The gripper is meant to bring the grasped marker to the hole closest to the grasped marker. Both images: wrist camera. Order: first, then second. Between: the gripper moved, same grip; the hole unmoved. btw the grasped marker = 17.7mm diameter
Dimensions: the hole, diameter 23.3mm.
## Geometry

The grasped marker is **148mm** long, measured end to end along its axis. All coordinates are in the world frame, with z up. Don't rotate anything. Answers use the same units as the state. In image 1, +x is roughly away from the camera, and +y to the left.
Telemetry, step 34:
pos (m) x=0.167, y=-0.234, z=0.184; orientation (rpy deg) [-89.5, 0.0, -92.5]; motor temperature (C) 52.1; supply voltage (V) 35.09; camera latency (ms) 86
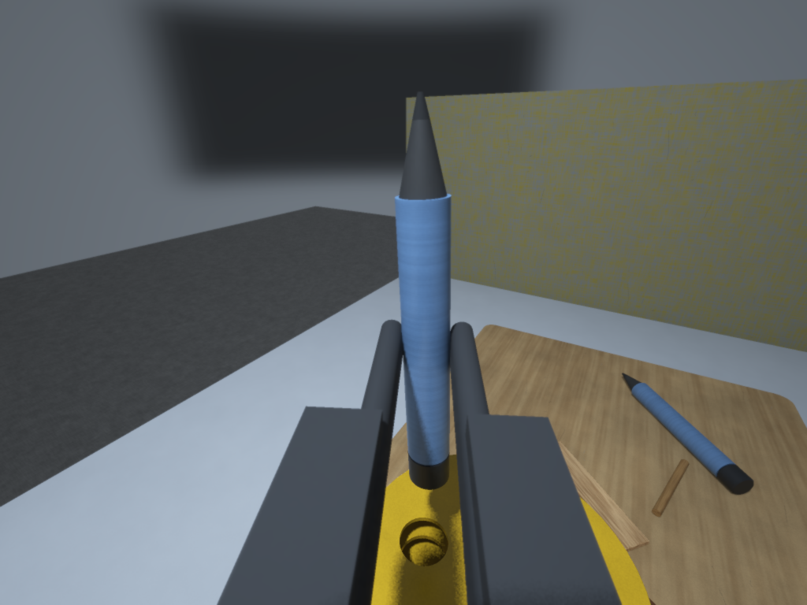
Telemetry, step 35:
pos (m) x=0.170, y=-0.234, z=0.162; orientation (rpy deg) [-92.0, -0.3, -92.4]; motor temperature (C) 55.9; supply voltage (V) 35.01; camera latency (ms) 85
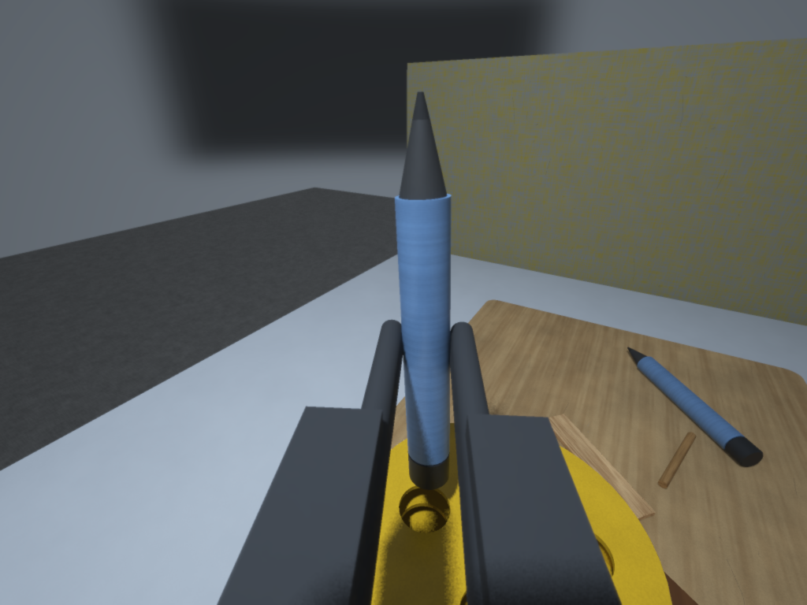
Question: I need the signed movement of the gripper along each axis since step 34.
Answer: x=0.003, y=0.000, z=-0.022

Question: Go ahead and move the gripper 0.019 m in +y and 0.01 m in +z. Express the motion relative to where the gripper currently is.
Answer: x=0.000, y=0.019, z=0.010

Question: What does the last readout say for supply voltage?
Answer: 35.01 V
